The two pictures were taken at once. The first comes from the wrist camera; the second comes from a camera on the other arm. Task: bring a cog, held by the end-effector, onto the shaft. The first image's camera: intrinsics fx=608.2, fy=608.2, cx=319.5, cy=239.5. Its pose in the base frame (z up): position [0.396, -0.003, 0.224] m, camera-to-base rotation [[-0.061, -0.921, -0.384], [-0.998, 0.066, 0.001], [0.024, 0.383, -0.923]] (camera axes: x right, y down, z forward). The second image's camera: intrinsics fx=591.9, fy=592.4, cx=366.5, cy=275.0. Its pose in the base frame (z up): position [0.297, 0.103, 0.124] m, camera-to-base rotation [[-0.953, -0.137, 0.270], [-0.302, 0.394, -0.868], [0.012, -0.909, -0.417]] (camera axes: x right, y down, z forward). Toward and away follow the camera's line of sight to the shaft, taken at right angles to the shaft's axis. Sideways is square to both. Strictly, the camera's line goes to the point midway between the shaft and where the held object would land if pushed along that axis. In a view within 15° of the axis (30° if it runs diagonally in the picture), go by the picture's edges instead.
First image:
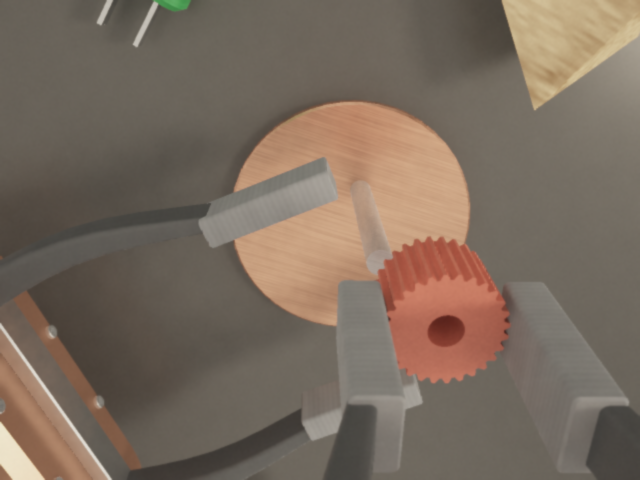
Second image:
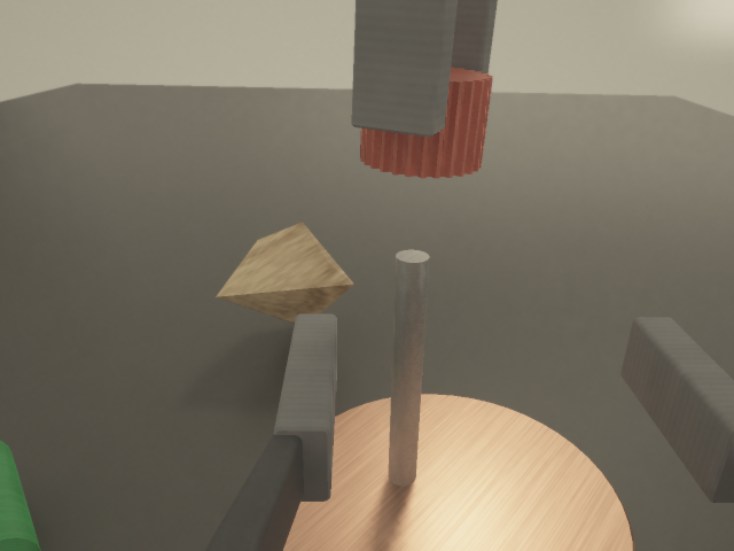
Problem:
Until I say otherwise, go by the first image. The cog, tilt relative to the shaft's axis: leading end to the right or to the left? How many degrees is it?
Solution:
right, 1°

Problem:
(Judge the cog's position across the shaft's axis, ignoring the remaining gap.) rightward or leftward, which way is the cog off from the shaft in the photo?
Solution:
rightward

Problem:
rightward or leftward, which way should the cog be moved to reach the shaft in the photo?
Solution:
leftward

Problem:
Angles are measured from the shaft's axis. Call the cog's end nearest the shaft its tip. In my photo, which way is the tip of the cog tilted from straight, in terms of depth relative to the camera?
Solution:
Toward the camera
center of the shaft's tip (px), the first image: [380, 262]
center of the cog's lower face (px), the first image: [430, 287]
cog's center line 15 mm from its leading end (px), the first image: [442, 320]
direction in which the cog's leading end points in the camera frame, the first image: [-0.02, -0.42, 0.91]
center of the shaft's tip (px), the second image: [412, 256]
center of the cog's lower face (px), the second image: [420, 160]
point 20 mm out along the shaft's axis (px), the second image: [416, 169]
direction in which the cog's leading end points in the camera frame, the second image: [-0.05, 0.90, 0.44]
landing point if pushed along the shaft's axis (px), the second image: [416, 240]
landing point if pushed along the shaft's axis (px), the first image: [416, 255]

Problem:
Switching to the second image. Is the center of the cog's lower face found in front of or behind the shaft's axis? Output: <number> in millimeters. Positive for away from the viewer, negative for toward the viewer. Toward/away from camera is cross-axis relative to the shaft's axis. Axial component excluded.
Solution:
10.1
